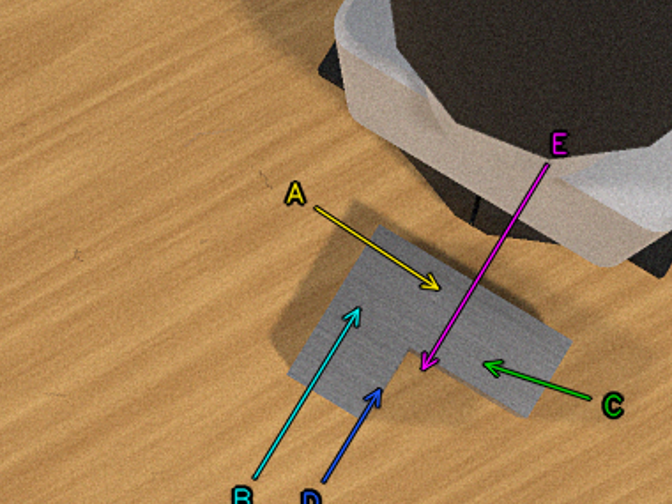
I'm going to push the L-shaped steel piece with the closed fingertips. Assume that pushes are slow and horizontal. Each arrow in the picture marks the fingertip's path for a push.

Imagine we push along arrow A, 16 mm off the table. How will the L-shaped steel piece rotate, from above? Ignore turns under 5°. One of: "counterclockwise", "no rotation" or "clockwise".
clockwise

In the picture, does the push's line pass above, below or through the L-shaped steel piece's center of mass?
Above it

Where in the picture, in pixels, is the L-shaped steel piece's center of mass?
[422, 334]

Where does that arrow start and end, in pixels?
From [316, 208] to [437, 288]
